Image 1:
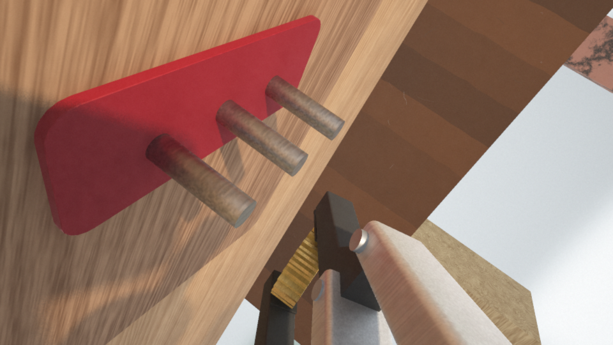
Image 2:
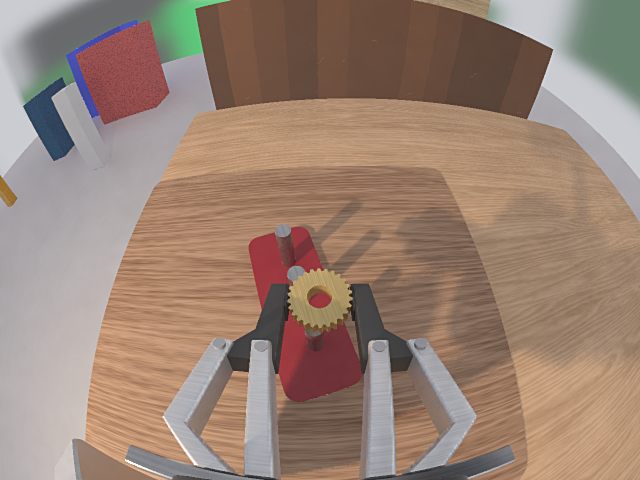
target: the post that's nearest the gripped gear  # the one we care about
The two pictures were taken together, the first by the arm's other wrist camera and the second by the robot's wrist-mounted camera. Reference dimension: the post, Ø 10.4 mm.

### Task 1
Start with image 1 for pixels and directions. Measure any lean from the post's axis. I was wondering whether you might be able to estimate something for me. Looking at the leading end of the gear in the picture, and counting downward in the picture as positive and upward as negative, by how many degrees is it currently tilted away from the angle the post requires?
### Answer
+2°
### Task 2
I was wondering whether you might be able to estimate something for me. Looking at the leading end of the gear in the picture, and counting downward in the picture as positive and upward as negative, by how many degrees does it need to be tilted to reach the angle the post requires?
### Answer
-2°
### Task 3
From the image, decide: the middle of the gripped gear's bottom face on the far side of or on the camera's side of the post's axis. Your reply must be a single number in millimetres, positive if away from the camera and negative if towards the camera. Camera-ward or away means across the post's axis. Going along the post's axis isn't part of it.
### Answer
5.7
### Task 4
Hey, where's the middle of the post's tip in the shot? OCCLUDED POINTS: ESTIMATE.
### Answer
(245, 214)
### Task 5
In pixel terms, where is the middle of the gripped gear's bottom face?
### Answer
(297, 255)
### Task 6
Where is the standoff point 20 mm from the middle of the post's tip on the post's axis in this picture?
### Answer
(296, 254)
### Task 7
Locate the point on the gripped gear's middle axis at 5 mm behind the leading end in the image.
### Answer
(310, 264)
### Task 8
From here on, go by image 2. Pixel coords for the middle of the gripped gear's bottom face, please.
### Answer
(320, 303)
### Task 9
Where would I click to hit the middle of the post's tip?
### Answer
(313, 326)
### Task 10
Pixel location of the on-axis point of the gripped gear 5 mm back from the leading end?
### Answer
(319, 299)
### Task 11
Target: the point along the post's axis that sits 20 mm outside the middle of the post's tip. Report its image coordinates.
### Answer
(312, 313)
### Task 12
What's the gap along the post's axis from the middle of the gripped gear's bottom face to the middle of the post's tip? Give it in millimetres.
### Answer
20.0 mm
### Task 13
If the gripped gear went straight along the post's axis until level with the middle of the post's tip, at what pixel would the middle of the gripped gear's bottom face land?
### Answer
(320, 318)
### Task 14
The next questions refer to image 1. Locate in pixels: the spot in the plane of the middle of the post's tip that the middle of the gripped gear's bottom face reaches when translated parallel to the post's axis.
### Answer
(248, 217)
